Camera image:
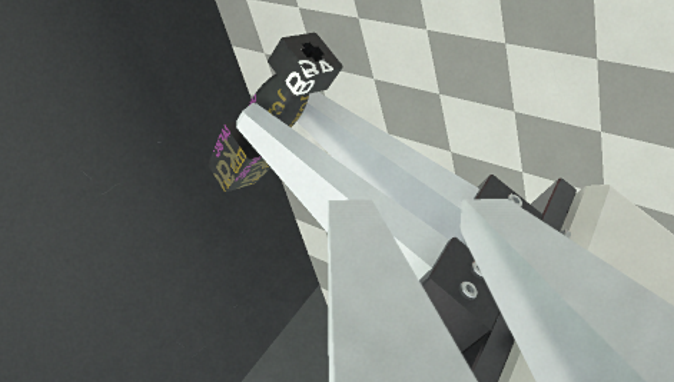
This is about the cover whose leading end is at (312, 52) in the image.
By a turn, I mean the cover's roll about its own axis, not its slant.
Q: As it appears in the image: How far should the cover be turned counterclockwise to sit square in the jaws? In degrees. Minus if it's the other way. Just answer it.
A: 20
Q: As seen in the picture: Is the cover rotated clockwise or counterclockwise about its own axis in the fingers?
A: Clockwise
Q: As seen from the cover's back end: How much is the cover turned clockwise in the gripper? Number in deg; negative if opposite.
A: -20
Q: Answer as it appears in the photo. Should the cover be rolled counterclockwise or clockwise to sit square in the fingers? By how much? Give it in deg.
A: Counterclockwise, 20 deg
